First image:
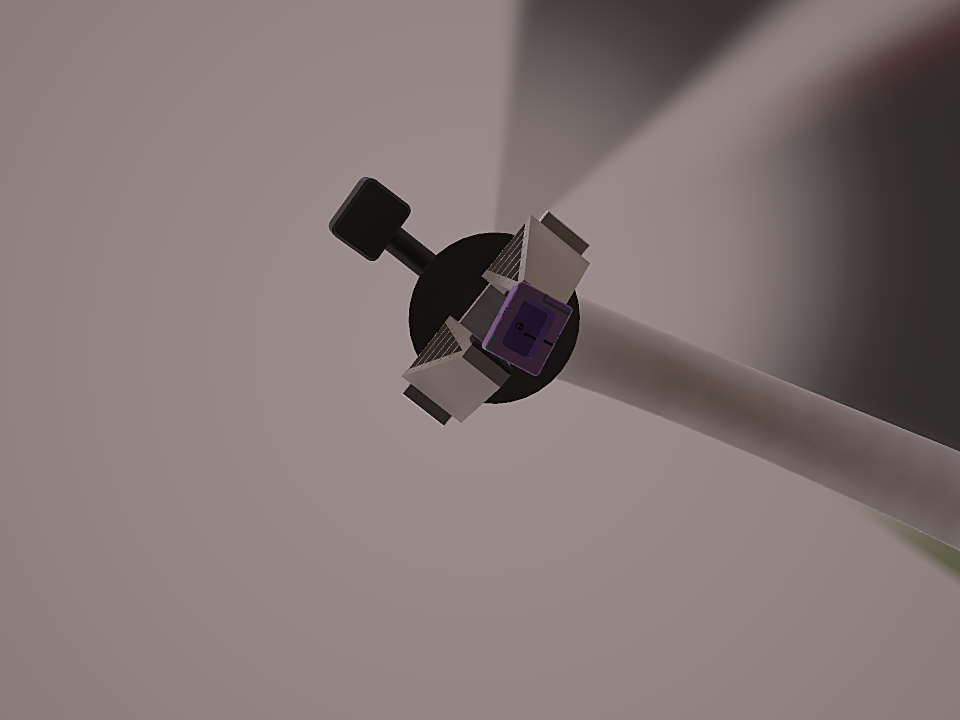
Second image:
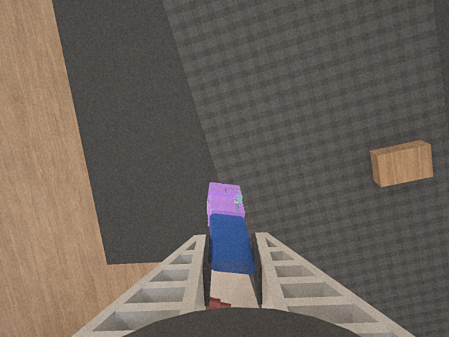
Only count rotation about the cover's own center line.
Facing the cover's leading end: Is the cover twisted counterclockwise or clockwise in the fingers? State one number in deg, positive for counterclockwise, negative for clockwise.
11
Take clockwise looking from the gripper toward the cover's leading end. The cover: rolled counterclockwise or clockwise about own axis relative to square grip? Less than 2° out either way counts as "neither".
clockwise
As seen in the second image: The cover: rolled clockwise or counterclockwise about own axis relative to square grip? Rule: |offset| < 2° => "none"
clockwise
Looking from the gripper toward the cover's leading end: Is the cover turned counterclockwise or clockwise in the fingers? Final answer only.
clockwise
